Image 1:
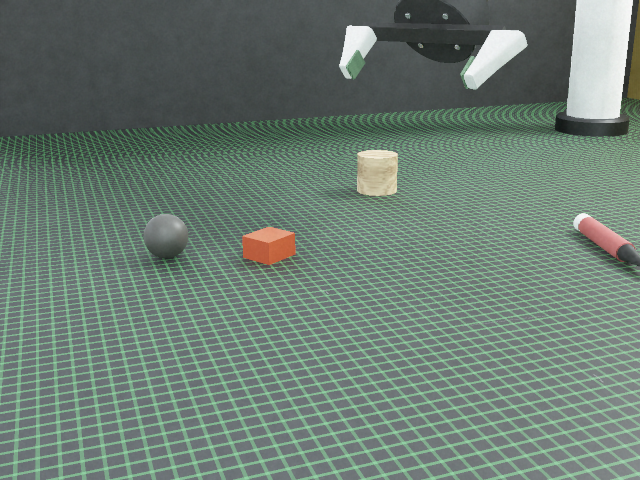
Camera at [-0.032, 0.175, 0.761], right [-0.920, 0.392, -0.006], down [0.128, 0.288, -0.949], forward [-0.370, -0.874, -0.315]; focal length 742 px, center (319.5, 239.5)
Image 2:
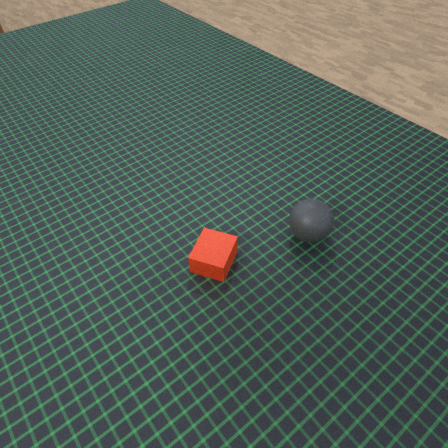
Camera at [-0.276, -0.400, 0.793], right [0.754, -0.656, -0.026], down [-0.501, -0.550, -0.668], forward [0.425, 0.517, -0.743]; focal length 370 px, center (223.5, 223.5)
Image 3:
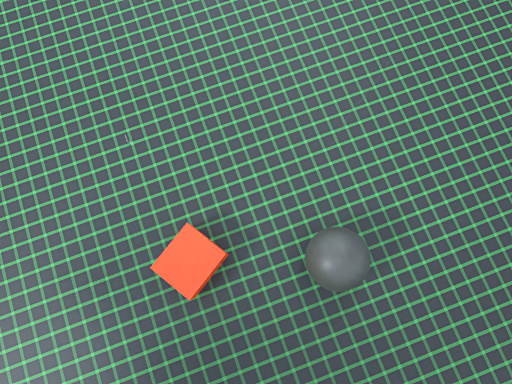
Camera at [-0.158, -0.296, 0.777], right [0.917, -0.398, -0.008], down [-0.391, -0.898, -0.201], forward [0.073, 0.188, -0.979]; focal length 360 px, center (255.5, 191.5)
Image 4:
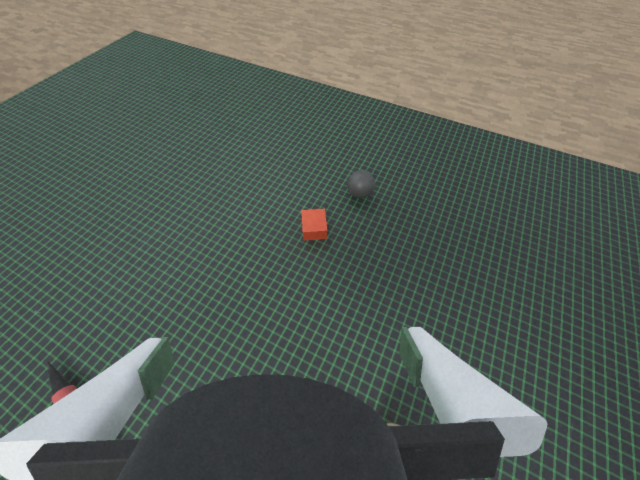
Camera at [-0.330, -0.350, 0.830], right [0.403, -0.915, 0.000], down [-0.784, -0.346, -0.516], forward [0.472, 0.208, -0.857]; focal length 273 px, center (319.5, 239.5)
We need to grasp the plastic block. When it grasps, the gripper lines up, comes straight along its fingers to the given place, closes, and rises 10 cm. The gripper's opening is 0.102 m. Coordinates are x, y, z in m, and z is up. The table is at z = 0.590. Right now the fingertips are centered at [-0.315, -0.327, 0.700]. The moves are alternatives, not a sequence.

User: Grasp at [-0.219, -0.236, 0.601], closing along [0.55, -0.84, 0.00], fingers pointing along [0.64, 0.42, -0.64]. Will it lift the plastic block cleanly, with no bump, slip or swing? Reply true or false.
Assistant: false

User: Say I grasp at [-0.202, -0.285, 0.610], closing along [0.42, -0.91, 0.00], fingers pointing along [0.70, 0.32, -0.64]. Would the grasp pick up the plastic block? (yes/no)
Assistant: no

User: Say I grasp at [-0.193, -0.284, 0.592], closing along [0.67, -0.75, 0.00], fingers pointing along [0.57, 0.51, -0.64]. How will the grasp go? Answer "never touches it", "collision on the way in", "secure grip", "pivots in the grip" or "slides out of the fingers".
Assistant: collision on the way in

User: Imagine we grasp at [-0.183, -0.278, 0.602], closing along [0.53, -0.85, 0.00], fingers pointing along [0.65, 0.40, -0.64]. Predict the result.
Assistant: It's held firmly, and lifts cleanly.

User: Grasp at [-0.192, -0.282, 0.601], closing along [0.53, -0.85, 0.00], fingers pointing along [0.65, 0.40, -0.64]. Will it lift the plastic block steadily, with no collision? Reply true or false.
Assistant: true

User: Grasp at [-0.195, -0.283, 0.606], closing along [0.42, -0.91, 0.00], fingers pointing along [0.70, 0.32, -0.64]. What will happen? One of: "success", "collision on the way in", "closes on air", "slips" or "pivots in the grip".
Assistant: success

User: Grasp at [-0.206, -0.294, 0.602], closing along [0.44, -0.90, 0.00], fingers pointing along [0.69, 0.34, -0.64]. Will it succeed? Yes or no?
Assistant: No

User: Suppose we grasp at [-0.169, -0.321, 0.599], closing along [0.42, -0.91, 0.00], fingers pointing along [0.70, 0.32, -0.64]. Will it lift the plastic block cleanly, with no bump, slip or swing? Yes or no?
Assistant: No
